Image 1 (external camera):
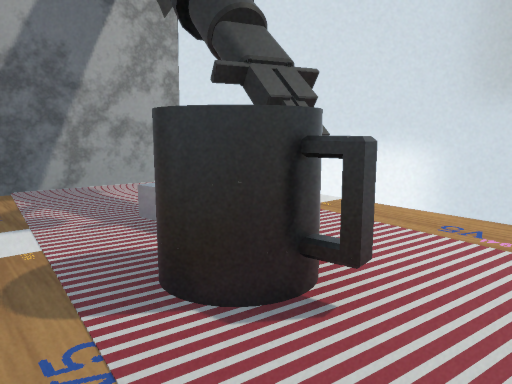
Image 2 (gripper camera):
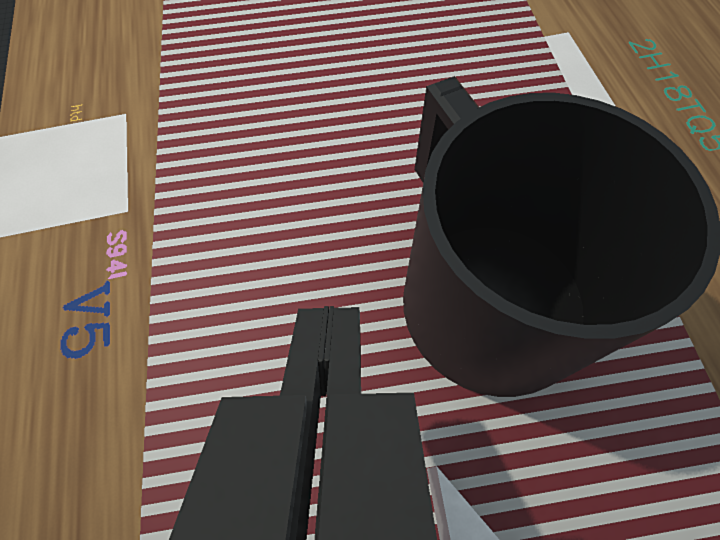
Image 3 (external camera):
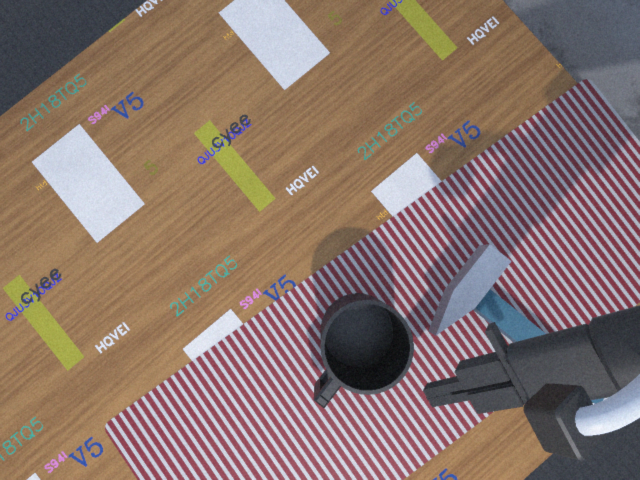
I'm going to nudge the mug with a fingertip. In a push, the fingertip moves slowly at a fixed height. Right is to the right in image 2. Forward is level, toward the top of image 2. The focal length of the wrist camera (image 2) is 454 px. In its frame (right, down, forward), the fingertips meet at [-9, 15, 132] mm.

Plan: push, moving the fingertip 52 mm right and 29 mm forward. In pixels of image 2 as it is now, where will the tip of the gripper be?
[497, 232]

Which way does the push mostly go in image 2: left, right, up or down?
right

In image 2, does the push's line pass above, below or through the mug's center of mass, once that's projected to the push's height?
Through it

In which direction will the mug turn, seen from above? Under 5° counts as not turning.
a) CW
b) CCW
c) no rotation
c

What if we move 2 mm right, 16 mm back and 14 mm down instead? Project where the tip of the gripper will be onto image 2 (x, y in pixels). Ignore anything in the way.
[338, 386]

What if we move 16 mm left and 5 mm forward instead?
[276, 306]

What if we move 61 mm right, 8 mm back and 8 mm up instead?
[556, 340]

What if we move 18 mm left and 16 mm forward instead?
[274, 273]
